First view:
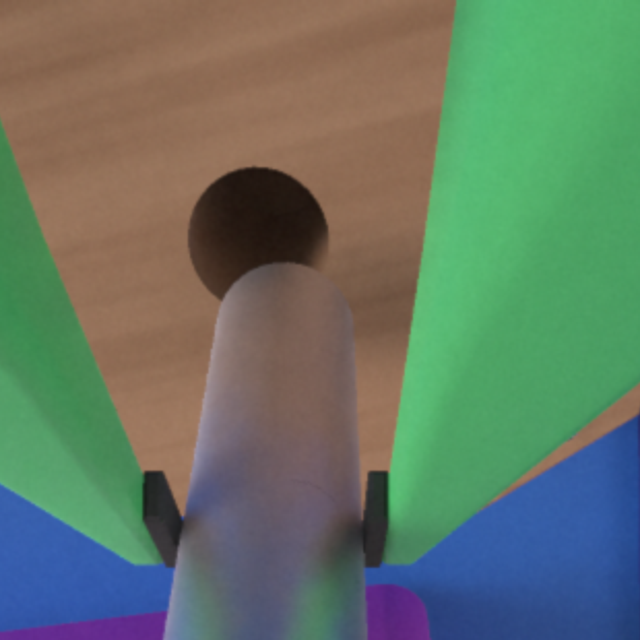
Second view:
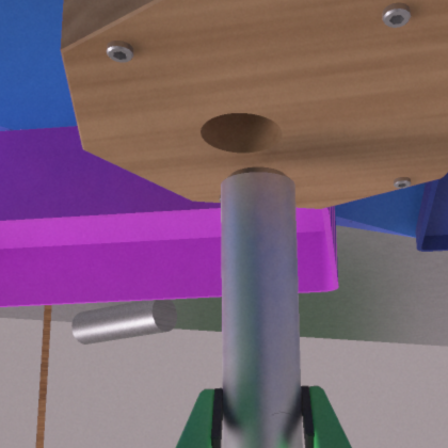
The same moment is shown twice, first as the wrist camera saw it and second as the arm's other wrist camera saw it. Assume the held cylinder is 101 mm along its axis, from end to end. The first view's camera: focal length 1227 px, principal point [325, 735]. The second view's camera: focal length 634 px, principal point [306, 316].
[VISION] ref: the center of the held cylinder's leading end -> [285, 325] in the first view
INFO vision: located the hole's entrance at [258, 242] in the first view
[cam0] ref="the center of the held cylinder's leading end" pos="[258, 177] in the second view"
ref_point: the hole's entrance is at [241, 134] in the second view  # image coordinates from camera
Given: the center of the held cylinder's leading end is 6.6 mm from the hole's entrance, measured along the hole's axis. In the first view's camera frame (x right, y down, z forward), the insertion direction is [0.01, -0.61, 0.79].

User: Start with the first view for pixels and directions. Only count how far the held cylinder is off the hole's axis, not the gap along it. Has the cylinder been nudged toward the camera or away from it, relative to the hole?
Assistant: Away from it
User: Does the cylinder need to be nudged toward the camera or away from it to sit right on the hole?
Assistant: Toward it
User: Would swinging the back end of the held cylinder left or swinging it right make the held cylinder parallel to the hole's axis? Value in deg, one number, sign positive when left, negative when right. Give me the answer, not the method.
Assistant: 1
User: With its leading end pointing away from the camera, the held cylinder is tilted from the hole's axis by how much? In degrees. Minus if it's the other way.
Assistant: -3
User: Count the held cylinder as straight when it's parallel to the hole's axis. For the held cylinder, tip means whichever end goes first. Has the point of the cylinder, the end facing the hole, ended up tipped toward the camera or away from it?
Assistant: Toward the camera
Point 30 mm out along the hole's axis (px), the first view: [245, 324]
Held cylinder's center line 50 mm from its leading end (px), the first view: [272, 536]
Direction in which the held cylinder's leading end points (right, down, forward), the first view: [0.00, -0.65, 0.76]
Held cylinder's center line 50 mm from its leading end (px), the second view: [262, 395]
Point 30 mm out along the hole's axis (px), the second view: [242, 264]
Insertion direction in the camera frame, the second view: [-0.03, -0.98, 0.21]
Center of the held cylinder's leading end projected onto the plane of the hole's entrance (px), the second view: [257, 151]
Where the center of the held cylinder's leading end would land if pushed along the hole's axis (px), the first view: [287, 307]
